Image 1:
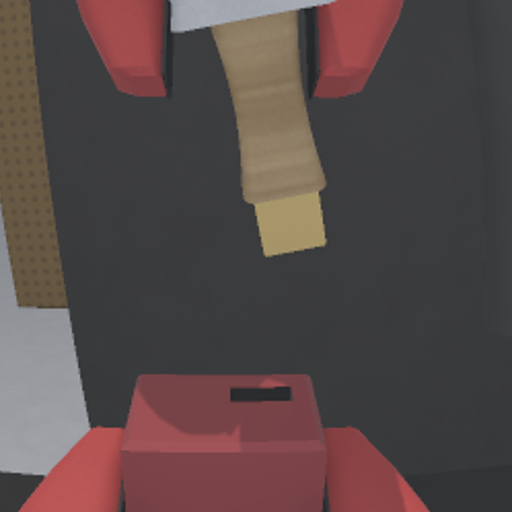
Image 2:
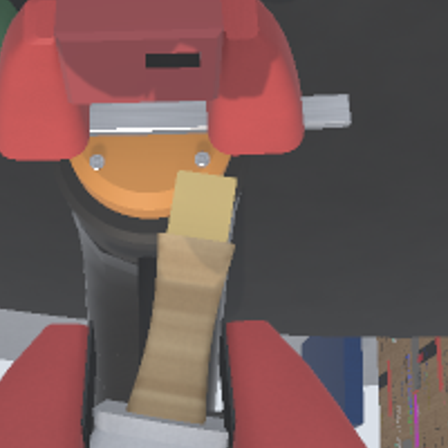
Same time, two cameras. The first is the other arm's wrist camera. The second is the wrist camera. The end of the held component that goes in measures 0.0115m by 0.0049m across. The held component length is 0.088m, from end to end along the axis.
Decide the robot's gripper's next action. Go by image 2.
Swing the held component's back end 12° right and 15° towards the camera, pivoting on its leading end. Shift the held component 0.0059 m left and 0.0029 m away from the camera. Then slide it straight in.
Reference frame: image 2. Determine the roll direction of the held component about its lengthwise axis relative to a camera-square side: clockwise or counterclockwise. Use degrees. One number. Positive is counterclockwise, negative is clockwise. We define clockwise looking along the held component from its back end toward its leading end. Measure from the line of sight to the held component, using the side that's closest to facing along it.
1
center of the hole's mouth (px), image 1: (261,394)
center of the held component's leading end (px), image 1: (293,244)
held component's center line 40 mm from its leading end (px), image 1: (257,40)
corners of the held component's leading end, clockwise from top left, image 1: (264,242), (320,231), (324,245), (266,256)
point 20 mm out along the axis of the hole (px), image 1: (263,302)
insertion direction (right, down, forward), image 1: [0.00, 0.99, 0.16]
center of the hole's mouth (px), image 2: (173,60)
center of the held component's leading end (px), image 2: (207,176)
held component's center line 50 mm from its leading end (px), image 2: (163,430)
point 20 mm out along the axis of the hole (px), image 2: (176,139)
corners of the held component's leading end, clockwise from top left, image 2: (179,170), (235,178), (234,182), (179,175)
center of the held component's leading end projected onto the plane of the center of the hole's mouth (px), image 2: (199,51)
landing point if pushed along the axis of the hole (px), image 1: (288,385)
